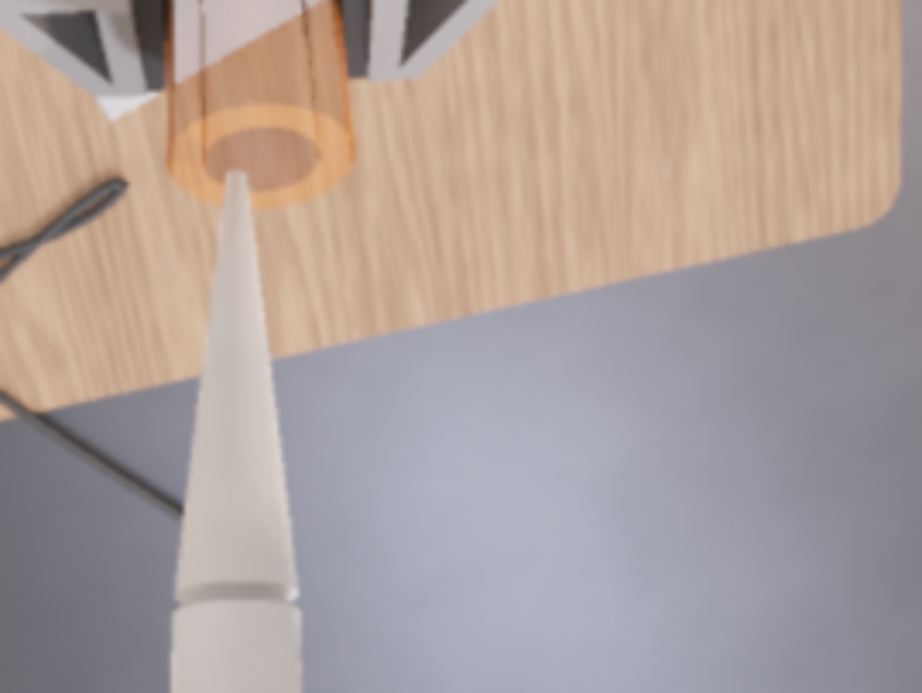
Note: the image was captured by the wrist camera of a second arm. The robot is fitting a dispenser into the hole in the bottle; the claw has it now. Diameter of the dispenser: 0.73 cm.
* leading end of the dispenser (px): (236, 175)
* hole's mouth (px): (261, 160)
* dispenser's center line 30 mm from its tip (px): (236, 627)
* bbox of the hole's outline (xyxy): [203, 126, 319, 191]
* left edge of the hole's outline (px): (202, 163)
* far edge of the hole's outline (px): (262, 191)
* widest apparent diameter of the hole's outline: 117 px
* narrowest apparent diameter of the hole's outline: 65 px
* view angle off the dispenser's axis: 60°
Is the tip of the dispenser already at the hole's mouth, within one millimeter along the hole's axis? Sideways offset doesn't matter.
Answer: yes
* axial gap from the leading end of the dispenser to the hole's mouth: 0.2 mm
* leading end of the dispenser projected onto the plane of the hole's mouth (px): (236, 172)
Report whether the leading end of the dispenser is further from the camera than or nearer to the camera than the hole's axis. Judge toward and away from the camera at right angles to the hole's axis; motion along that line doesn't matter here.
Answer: further
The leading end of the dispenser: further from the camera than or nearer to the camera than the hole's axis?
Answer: further
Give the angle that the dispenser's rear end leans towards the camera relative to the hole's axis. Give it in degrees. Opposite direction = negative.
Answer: -3
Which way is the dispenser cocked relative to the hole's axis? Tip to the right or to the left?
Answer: right
